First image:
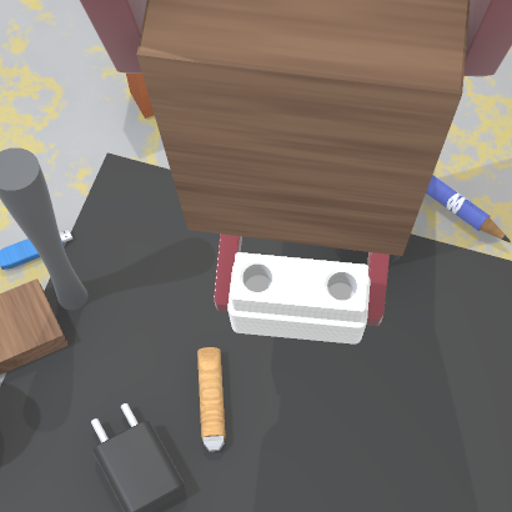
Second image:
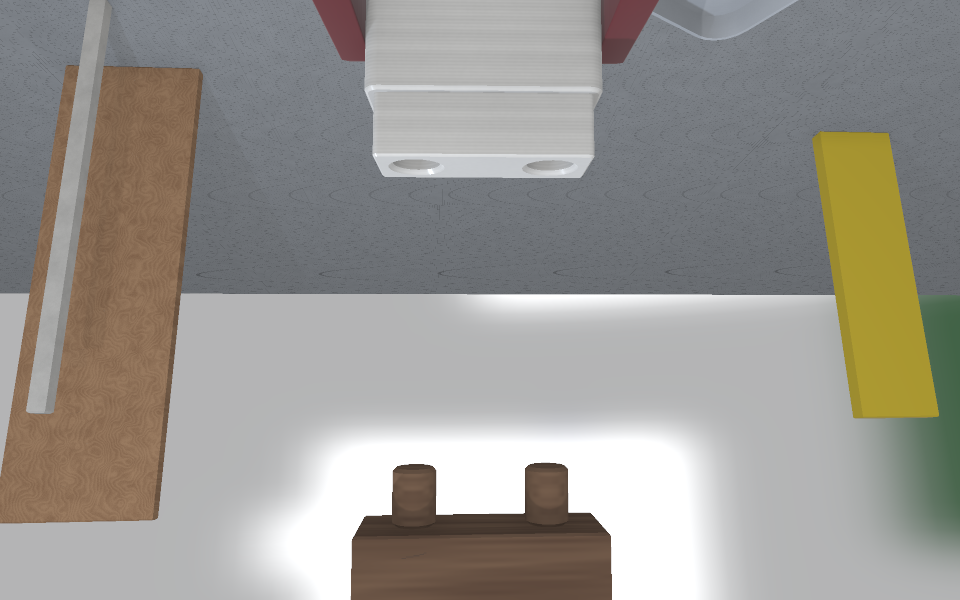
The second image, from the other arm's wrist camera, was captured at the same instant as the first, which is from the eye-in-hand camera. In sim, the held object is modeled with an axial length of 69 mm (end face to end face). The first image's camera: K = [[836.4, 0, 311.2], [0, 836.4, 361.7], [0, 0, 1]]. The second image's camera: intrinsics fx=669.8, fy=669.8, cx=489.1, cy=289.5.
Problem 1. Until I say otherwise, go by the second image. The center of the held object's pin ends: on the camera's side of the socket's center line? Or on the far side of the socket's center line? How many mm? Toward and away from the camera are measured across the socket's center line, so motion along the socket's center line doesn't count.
Far side, 6.4 mm
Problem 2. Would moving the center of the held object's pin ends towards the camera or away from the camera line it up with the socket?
Towards
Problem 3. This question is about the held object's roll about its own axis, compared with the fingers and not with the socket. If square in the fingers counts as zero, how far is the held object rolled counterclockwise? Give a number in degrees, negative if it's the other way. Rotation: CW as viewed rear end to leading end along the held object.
-7
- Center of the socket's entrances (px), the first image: (300, 281)
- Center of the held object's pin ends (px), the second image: (480, 466)
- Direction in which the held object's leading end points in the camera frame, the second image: [0.00, -1.00, 0.10]
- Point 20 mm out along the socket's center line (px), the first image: (301, 254)
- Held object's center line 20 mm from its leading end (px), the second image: (480, 583)
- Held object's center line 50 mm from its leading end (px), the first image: (303, 98)
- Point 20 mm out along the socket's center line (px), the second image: (483, 281)
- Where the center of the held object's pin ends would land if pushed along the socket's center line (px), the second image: (480, 177)
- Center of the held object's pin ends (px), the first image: (299, 227)
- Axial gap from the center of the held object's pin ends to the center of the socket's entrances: 52.3 mm
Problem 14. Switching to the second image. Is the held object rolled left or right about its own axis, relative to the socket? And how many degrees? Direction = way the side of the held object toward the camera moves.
Right, 2°
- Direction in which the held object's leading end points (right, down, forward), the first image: [-0.03, 0.24, 0.97]
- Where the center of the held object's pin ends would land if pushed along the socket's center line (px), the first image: (296, 303)
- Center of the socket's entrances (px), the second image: (483, 167)
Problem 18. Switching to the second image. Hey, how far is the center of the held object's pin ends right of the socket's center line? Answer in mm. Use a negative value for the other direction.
-0.5
